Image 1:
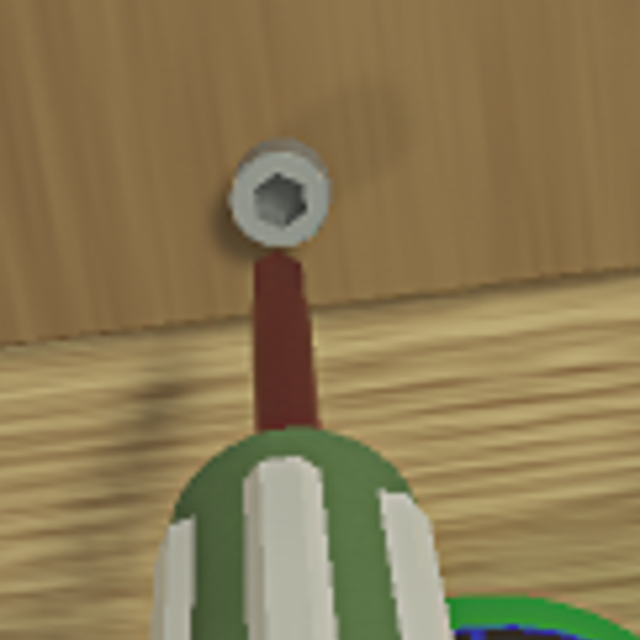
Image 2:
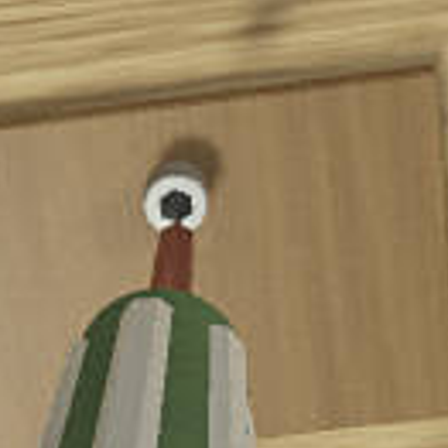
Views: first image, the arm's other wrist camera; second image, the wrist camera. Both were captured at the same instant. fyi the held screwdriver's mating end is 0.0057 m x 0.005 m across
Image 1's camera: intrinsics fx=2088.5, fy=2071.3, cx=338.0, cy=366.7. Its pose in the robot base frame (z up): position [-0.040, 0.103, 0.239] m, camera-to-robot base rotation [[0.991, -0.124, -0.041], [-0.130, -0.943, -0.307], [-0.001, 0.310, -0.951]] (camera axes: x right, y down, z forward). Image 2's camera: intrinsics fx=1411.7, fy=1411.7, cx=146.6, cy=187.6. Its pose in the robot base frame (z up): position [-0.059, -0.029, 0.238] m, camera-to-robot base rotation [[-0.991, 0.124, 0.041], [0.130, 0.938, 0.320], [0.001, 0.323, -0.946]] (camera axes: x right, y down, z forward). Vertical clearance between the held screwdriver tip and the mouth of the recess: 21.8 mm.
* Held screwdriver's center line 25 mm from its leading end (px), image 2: (170, 286)
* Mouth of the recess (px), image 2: (175, 206)
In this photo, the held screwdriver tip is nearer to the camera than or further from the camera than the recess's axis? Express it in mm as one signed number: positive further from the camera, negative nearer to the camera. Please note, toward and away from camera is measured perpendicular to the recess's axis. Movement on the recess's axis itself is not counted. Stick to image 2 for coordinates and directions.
-2.5
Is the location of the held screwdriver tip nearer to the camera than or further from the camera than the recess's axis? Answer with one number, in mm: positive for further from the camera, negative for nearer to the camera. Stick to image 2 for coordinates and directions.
-2.5
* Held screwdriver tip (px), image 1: (277, 275)
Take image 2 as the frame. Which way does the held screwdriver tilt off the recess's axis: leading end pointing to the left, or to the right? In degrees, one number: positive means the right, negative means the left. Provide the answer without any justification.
3
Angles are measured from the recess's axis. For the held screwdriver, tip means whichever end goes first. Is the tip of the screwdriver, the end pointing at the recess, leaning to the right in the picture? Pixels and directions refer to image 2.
Yes
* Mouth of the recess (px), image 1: (279, 201)
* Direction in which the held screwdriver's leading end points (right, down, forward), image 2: [0.05, -0.23, 0.97]
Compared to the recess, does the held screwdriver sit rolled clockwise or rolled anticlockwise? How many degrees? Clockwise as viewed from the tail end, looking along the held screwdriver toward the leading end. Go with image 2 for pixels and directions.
7 degrees clockwise
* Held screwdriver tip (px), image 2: (176, 238)
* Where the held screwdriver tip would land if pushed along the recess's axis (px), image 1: (283, 222)
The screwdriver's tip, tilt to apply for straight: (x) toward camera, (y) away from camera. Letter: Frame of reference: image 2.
x
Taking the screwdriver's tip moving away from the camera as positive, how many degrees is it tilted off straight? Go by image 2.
6°
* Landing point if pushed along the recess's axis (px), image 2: (174, 192)
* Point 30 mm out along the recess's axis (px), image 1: (271, 272)
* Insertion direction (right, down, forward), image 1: [0.00, -0.31, 0.95]
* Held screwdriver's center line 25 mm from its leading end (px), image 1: (284, 374)
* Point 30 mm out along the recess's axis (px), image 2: (180, 273)
